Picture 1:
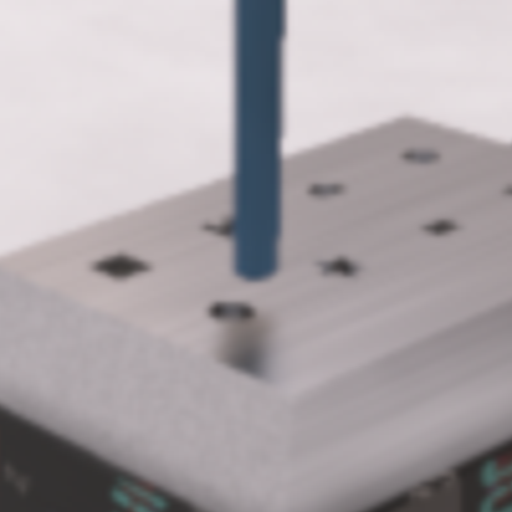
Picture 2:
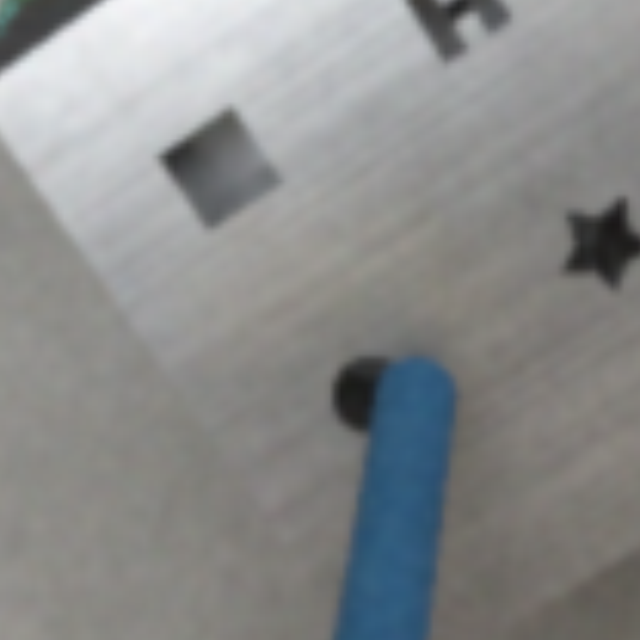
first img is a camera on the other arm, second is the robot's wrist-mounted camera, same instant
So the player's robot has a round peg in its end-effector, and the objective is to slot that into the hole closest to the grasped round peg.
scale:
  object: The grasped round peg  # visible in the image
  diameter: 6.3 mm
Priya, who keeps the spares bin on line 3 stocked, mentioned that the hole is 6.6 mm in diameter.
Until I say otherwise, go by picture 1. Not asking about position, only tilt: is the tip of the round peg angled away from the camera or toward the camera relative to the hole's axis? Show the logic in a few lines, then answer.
If it were straight, the round peg would be seen about 67° from end-on
It's seen about 52° from end-on
Its back end leans 67 - 52 = 15° toward the camera, so its tip points away from the camera
Answer: Away
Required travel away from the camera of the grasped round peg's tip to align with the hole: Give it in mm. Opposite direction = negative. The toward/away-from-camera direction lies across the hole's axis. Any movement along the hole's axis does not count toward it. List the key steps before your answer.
Picture 1: tip at (255, 266), hole at (230, 311)
Picture 2: tip at (417, 393), hole at (371, 395)
Let g be the gap along the axis, d the offset away from picture 1's camera, and s the offset to the right in picture 1
s ≈ 3.0 mm
In picture 1 it looks 6.1 mm out along the axis: 0.91 g + 0.41 d = 6.1
In picture 2 it looks 0.0 mm out along the axis: 0.22 g - 0.93 d + 0.28 s = 0.0
Solving: g = 5.7 mm, d = 2.2 mm
Answer: -2.2
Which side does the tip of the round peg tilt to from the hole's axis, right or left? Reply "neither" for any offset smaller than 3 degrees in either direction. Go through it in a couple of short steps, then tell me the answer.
Tip at (255, 266)
30 mm back along its center line: (258, 78)
If it were straight, that would be at (266, 50)
The difference has a component of 7.0 px left
At about 8.04 px/mm, that's 7.0 / 8.04 = 0.9 mm
Its back end leans asin(0.9 / 30) = 2° that way, so its tip points right
Answer: neither
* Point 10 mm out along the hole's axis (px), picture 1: (233, 243)
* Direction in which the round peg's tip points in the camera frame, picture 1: [0.13, 0.72, 0.68]
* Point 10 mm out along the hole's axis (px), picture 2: (373, 424)
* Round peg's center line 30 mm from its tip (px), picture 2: (386, 599)
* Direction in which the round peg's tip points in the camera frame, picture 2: [0.10, -0.57, 0.82]
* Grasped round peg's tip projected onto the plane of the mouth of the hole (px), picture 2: (415, 377)
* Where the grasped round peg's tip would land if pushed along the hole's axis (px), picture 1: (253, 305)
